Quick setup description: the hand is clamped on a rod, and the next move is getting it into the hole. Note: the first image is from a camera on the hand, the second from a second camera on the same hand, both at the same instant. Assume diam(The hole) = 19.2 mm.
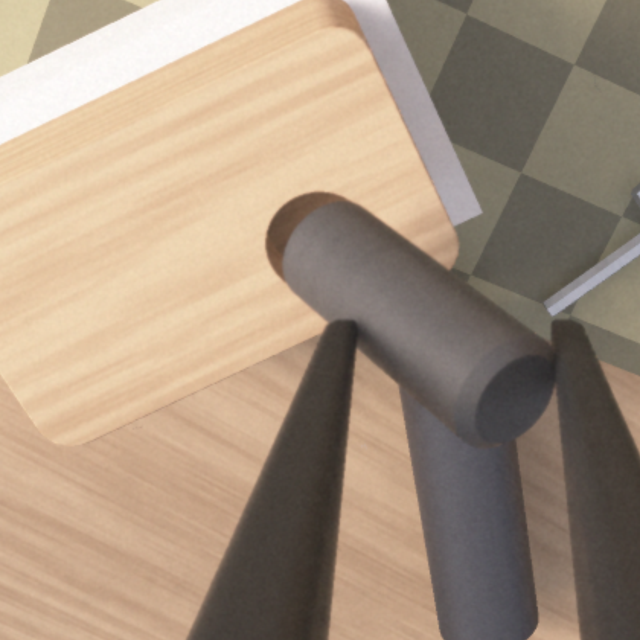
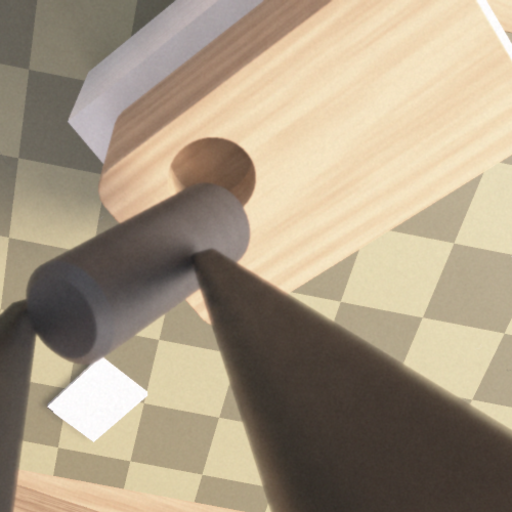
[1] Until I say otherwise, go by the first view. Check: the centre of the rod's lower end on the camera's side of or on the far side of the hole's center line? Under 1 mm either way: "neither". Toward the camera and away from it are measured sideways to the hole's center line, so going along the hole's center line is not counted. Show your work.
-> The first view: tip at (325, 247), hole at (319, 243)
The second view: tip at (214, 223), hole at (211, 179)
Let g be the gap along the axis, d the offset away from the first view's camera, and s the offset to the right in the first view
s ≈ 0.8 mm
In the first view it looks 0.7 mm out along the axis: 0.32 g + 0.95 d - 0.01 s = 0.7
In the second view it looks 8.9 mm out along the axis: 0.37 g - 0.89 d + 0.26 s = 8.9
Solving: g = 14.0 mm, d = -4.0 mm
Final answer: Camera's side
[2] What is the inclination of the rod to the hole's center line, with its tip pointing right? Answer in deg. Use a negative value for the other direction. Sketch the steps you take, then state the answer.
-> Tip at (325, 247)
50 mm back along its center line: (512, 397)
If it were straight, that would be at (343, 369)
The difference has a component of 168.2 px right
At about 7.4 px/mm, that's 168.2 / 7.4 = 22.7 mm
Its tail end leans asin(22.7 / 50) = 27° that way, so its tip points left
Final answer: -27
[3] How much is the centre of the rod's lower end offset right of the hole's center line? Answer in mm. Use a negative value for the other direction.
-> 0.8
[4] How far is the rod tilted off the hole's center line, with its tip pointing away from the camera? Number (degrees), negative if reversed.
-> -14
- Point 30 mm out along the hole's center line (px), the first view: (328, 304)
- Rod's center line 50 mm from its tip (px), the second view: (64, 316)
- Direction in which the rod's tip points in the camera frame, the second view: [0.57, -0.38, 0.73]
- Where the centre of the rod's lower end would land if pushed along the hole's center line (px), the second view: (213, 197)
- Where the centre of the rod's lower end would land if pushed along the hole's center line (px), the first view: (321, 221)
